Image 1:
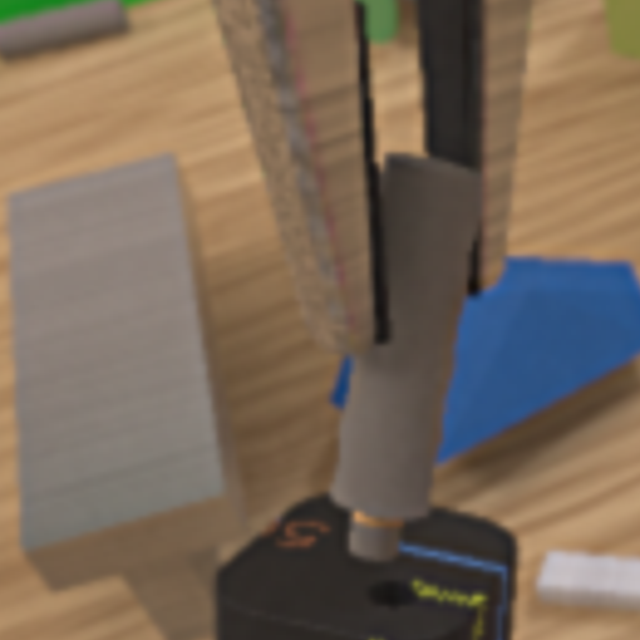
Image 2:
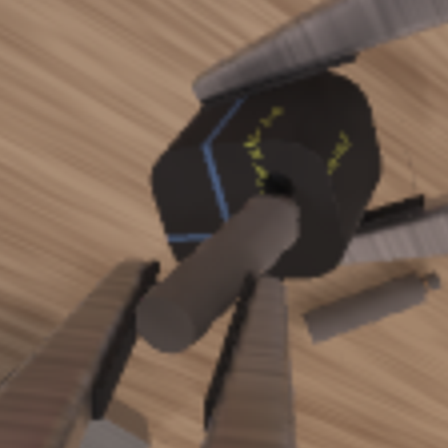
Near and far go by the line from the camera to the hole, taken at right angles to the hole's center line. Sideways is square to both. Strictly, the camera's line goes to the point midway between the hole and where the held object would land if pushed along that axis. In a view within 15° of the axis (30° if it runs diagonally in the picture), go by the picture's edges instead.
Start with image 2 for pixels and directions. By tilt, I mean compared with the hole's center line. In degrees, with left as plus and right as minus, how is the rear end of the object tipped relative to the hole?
+9°
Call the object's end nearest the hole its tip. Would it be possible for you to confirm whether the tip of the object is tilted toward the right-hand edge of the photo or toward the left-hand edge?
It is tilted toward the right-hand edge.
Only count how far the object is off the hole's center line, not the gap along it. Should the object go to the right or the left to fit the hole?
It should go to the left.
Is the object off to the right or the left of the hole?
It's off to the right.
